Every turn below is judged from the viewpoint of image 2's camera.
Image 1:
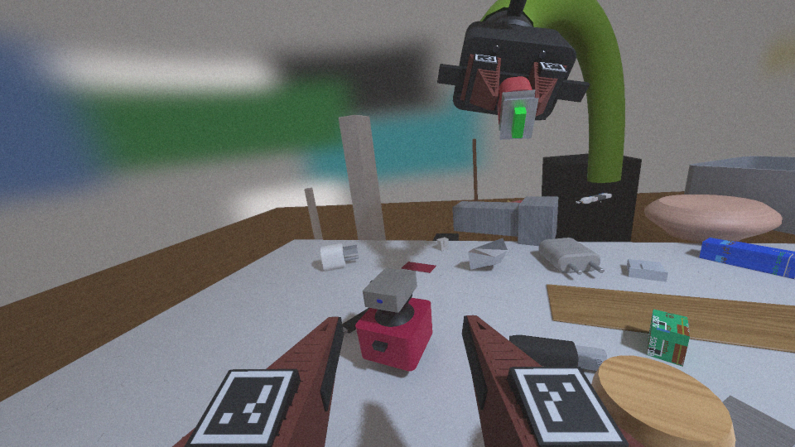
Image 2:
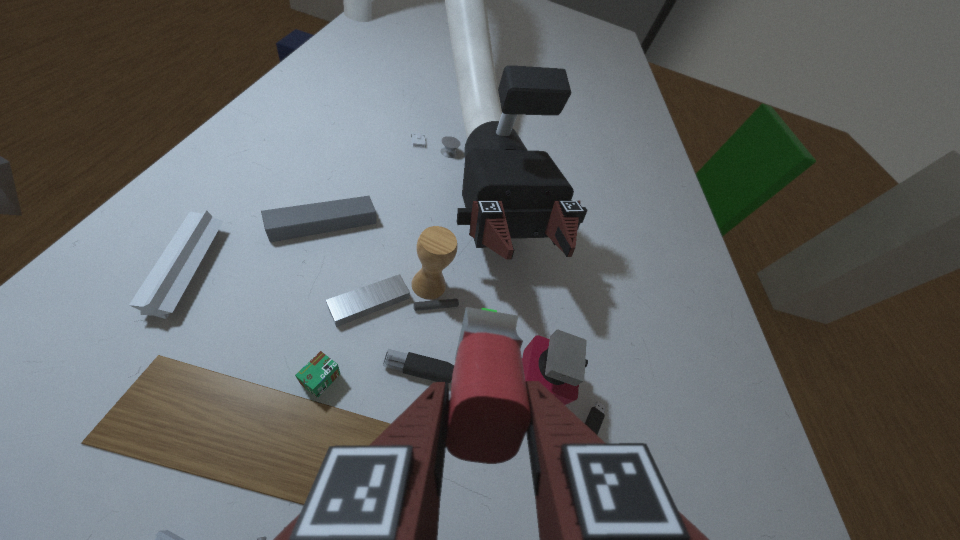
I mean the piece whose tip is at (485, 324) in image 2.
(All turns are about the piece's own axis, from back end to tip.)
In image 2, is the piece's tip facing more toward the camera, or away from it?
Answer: Away
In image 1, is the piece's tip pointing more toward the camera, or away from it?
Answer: Toward
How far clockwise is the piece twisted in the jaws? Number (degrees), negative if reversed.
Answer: 12.4
